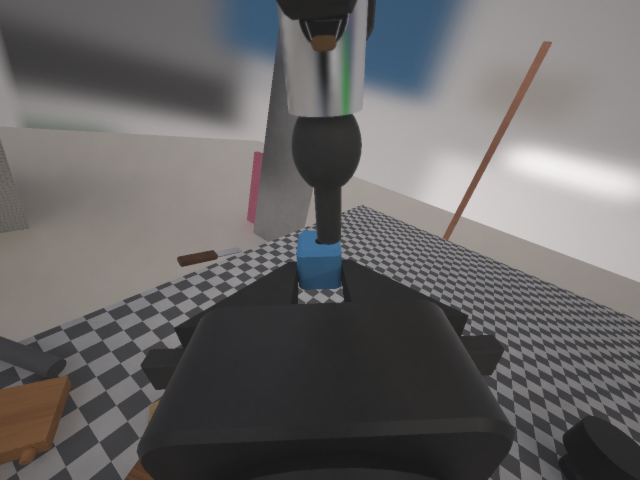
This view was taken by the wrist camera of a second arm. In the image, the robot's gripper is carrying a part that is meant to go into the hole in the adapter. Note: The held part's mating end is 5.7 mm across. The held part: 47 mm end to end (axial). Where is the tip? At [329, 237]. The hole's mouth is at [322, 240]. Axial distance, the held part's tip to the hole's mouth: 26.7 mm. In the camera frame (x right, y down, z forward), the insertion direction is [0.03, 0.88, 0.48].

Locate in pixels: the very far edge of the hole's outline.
[322, 237]

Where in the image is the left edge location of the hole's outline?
[315, 241]

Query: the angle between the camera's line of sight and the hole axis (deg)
61°

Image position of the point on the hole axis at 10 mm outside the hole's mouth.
[321, 220]

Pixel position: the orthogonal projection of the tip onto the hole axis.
[320, 182]

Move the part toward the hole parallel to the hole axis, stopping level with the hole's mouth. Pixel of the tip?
[330, 320]

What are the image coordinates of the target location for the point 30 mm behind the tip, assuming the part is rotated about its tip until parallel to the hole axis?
[326, 88]

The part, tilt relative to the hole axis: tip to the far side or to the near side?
Far side

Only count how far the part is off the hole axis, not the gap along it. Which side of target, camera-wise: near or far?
Near.

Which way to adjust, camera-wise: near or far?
Far.

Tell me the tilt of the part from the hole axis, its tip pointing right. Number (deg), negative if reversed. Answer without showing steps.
1

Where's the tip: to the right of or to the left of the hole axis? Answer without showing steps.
Right

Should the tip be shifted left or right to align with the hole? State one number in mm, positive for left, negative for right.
2.1

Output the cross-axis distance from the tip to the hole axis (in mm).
47.0 mm
